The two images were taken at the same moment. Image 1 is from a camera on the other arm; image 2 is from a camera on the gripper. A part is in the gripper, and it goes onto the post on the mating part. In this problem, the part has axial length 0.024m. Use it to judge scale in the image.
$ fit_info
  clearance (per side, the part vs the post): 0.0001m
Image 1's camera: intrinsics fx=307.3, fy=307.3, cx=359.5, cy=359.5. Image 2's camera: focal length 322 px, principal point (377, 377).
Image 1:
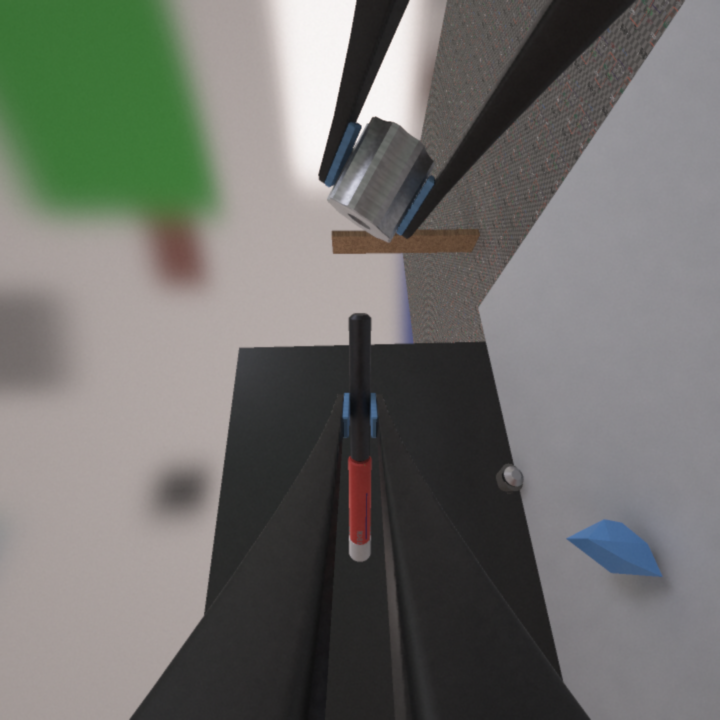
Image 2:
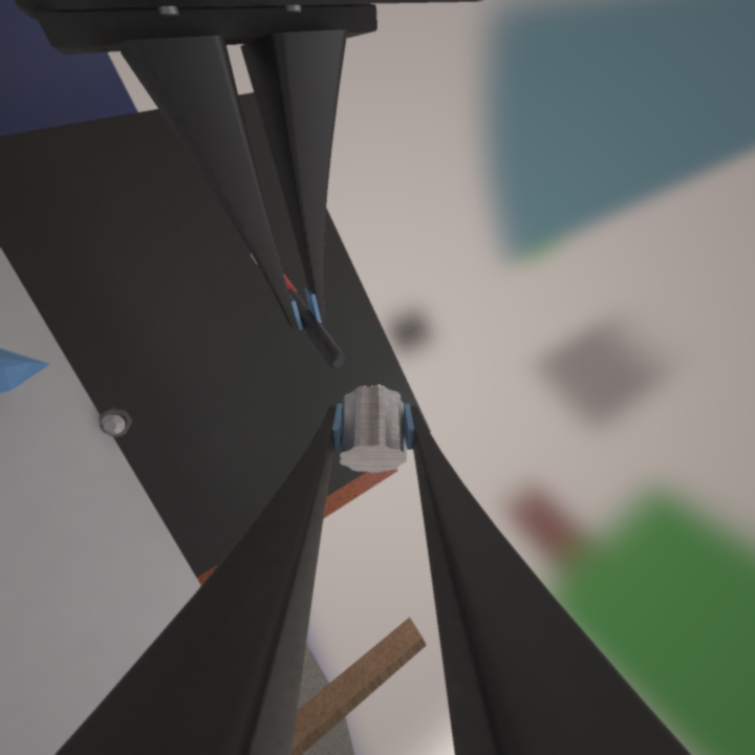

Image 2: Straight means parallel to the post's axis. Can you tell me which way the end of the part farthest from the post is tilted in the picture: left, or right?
Left

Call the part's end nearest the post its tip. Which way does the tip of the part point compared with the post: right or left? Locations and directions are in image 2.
Right

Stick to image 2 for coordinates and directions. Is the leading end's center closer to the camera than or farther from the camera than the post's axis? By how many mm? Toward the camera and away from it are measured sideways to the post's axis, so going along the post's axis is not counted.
Closer, 4.3 mm

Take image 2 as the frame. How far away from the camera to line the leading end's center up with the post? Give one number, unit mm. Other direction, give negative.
4.3
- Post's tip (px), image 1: (360, 314)
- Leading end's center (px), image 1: (359, 221)
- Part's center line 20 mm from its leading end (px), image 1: (393, 160)
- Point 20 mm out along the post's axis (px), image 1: (360, 255)
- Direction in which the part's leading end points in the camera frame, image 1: [-0.52, 0.82, 0.22]
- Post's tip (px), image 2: (338, 362)
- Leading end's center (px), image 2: (373, 402)
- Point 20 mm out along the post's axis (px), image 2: (360, 392)
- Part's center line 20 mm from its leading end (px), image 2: (372, 449)
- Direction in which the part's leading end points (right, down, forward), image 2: [-0.01, -0.79, 0.61]
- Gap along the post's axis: 30.2 mm
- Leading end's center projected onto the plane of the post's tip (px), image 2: (338, 355)
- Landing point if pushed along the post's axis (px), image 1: (359, 316)

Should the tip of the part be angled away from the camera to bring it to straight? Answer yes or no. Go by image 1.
yes

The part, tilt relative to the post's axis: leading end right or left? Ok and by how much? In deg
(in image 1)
Left, 31°

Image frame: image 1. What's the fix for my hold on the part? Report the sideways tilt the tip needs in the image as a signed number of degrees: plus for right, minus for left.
31°
